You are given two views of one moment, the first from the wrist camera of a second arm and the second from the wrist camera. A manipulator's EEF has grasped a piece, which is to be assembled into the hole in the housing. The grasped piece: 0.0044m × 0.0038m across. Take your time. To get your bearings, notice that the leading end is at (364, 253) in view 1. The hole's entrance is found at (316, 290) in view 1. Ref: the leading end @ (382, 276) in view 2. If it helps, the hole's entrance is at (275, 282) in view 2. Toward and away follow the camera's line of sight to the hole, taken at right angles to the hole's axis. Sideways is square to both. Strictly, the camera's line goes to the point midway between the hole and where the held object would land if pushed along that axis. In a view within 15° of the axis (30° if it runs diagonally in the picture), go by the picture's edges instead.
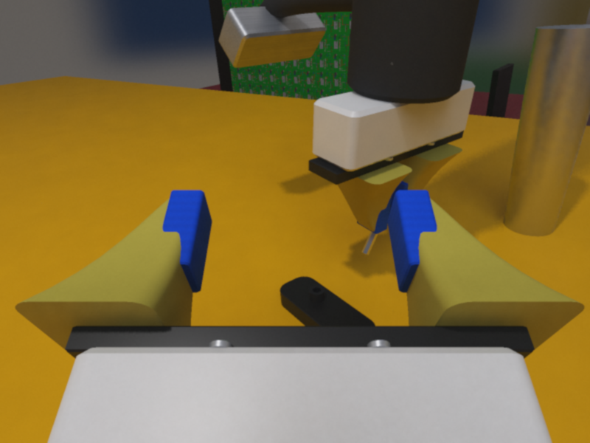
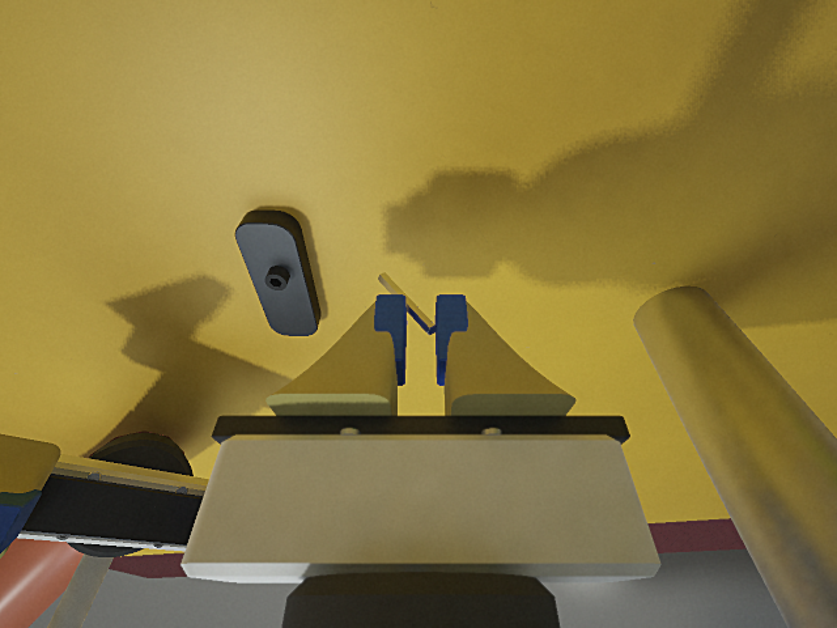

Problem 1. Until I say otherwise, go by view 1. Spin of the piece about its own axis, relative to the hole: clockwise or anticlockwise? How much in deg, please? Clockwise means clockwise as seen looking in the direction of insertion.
Hard to tell from this view: somewhere between 10° clockwise and 27° anticlockwise. I'd look again from closer, or from another side.
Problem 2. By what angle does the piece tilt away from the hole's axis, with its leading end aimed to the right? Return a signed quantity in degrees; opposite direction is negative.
-25
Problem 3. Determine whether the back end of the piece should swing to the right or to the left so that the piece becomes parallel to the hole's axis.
Left
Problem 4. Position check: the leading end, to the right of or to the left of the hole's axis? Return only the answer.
Right
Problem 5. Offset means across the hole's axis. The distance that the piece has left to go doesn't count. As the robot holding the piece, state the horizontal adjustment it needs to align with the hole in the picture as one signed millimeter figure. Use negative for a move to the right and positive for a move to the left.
+27 mm
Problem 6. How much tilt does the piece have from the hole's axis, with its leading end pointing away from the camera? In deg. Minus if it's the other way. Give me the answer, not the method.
-25
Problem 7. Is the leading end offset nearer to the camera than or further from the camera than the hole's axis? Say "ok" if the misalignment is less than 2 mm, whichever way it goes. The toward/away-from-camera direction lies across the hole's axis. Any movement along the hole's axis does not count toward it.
Further
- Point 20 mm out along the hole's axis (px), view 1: (315, 258)
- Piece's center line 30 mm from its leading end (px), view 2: (428, 325)
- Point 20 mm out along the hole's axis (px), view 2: (260, 319)
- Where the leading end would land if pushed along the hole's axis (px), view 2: (382, 272)
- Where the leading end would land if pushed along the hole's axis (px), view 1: (364, 257)
